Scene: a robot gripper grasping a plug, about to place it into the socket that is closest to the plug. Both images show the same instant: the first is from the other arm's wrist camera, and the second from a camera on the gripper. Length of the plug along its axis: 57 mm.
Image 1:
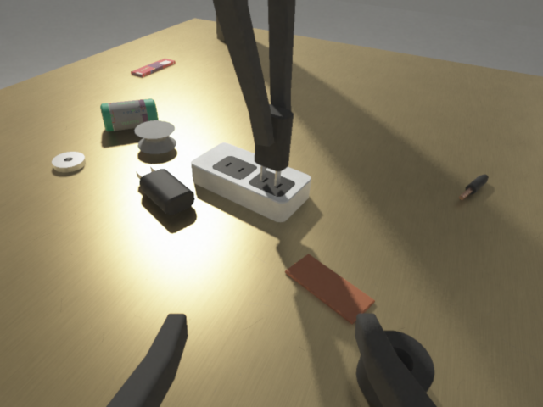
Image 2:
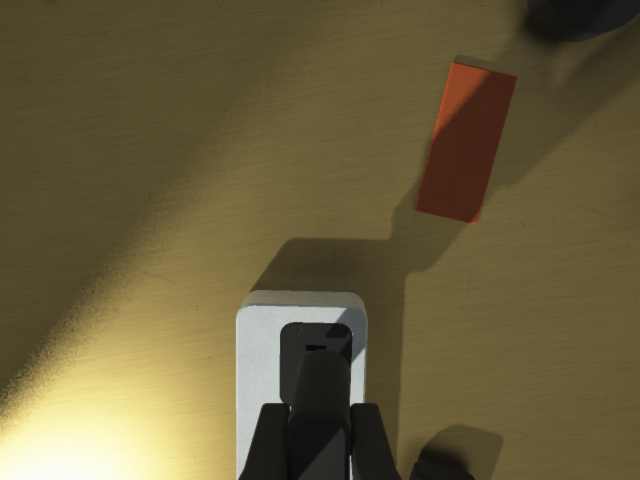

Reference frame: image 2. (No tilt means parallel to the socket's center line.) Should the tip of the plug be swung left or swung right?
It should be swung left.
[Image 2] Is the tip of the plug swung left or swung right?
It's swung right.
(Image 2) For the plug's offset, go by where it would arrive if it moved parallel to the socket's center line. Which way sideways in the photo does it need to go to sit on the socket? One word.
left
